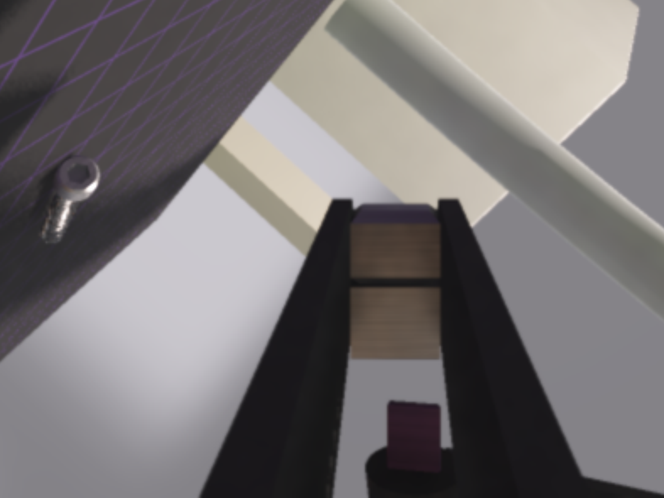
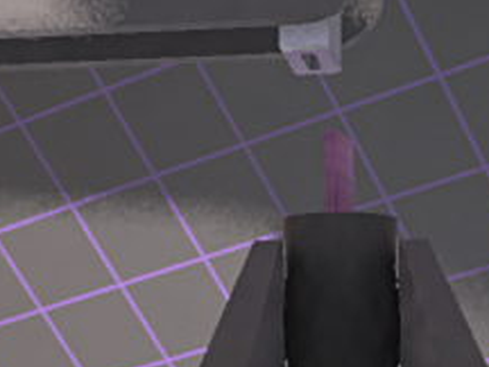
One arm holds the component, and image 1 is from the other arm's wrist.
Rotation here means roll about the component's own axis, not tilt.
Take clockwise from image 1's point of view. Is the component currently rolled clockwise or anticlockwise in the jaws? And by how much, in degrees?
15° clockwise
